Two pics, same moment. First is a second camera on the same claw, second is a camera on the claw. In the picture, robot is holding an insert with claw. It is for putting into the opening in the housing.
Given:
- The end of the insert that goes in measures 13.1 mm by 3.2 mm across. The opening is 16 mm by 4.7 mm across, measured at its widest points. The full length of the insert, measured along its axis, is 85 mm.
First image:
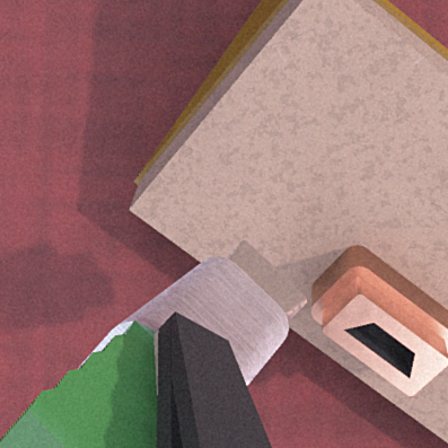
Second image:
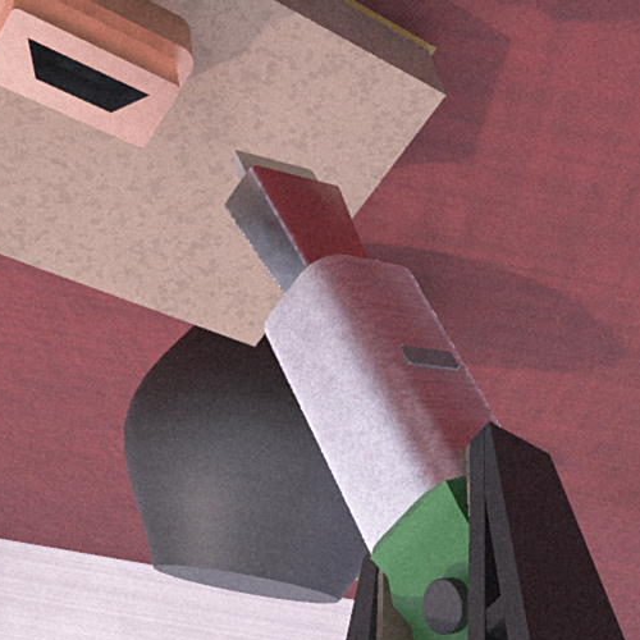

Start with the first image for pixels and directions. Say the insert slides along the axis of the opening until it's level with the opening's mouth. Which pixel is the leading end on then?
[271, 269]

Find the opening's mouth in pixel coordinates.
[385, 346]

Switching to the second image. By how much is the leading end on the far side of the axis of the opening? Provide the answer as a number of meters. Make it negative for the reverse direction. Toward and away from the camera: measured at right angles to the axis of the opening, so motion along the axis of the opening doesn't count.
0.0122

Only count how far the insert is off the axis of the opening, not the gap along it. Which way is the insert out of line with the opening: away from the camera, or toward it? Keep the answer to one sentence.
It is out of line away from the camera.

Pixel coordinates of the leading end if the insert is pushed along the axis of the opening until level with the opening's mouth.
[266, 158]

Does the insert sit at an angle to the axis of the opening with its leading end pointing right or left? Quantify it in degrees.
15° left

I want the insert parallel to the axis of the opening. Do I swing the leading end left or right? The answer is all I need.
right

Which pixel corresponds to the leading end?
[267, 167]

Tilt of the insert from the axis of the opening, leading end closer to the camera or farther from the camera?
closer

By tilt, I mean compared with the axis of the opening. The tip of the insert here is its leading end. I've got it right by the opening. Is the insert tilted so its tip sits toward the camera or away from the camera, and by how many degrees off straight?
Tip toward the camera, 10°

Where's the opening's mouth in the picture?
[82, 81]

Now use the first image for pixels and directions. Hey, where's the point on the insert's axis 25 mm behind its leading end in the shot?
[226, 318]

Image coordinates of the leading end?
[271, 275]

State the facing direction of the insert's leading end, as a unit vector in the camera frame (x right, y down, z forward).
[0.37, -0.23, 0.90]

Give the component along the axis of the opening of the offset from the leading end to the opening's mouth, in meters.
0.0024

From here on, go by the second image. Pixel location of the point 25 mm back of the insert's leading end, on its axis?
[339, 302]

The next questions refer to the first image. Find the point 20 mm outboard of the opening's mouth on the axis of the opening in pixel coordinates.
[393, 411]

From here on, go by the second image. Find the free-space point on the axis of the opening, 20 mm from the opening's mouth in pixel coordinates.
[78, 172]
